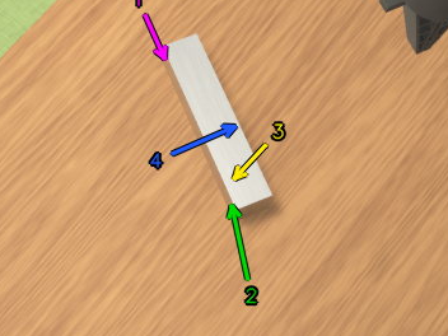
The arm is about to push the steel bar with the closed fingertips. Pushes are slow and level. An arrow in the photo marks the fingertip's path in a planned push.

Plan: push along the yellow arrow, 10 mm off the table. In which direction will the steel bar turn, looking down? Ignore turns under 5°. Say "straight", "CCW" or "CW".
CW
